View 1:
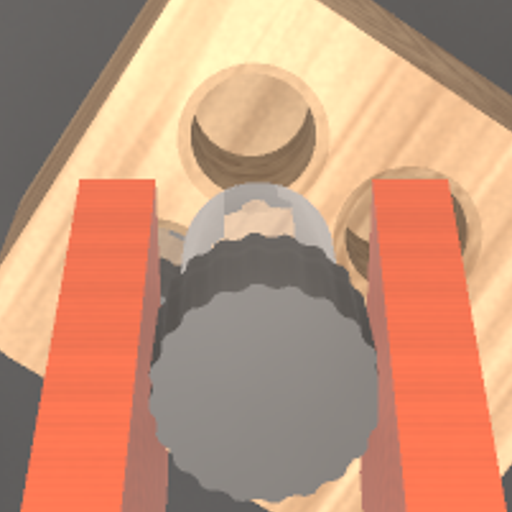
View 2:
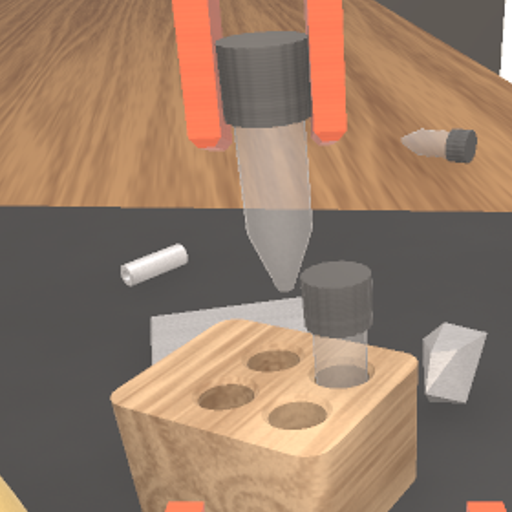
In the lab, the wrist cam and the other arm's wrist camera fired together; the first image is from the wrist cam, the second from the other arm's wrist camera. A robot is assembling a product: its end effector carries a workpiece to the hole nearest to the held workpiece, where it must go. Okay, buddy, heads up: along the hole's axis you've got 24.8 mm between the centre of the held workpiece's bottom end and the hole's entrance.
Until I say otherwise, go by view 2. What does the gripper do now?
It's lined up and straight, so slide it straight in.
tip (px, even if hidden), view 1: (256, 216)
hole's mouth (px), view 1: (253, 139)
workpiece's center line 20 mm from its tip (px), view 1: (260, 299)
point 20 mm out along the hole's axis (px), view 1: (258, 199)
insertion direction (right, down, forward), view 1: [-0.02, -0.37, 0.93]
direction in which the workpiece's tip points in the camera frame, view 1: [-0.02, -0.36, 0.93]
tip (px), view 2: (285, 288)
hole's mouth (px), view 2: (296, 410)
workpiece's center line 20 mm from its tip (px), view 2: (273, 167)
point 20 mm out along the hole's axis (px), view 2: (286, 314)
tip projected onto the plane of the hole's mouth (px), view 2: (298, 410)
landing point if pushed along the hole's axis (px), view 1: (251, 139)
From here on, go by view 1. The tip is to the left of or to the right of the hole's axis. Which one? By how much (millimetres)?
0.2 mm left
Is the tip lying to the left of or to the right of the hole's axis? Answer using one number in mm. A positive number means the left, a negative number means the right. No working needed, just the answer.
0.2
